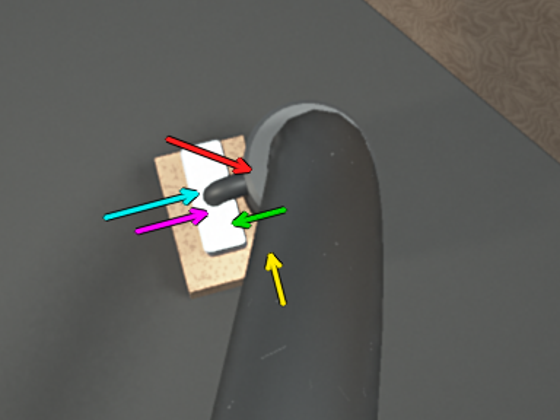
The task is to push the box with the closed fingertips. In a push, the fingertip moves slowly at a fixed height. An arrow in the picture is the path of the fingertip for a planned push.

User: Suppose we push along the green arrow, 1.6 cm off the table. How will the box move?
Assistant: It slides along with almost no turn.
